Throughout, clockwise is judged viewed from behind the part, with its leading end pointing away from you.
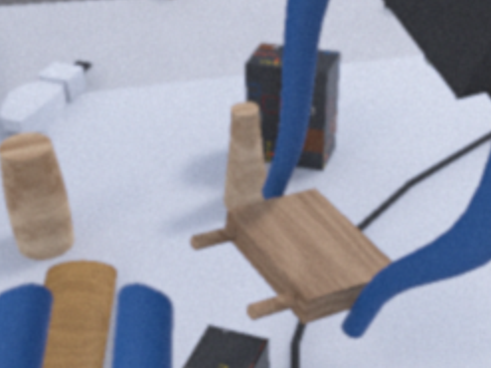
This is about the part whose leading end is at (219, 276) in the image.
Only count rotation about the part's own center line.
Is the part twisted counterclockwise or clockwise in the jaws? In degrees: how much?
Clockwise, 16.4°
